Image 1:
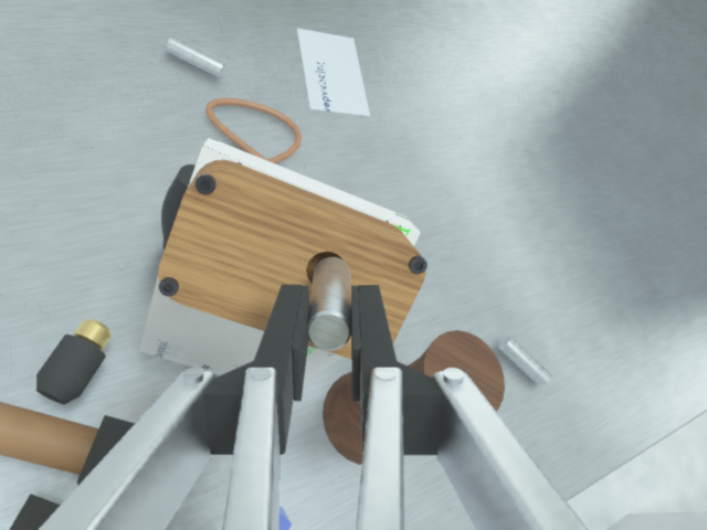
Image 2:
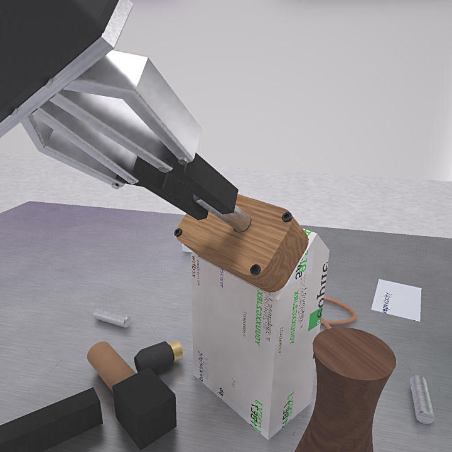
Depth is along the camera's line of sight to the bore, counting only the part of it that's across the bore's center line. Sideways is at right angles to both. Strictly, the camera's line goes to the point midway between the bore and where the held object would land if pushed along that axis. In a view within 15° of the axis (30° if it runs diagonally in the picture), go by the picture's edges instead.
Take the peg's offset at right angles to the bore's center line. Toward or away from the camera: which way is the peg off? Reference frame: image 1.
Away from the camera

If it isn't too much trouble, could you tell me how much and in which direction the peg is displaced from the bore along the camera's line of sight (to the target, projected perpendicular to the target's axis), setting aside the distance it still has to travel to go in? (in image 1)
1.5 mm away from the camera

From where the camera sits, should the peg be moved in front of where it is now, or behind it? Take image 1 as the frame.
in front

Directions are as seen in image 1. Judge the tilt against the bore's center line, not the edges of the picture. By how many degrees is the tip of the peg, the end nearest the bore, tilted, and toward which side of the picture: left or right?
8° to the right

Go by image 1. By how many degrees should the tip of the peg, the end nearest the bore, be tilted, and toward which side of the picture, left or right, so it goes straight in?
8° to the left

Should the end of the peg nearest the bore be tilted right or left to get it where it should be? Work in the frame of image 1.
left

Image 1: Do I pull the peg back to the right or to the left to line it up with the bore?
left

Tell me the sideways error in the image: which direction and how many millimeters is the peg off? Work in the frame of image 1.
Right, 1.8 mm

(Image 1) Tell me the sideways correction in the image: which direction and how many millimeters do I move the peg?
Left, 1.8 mm
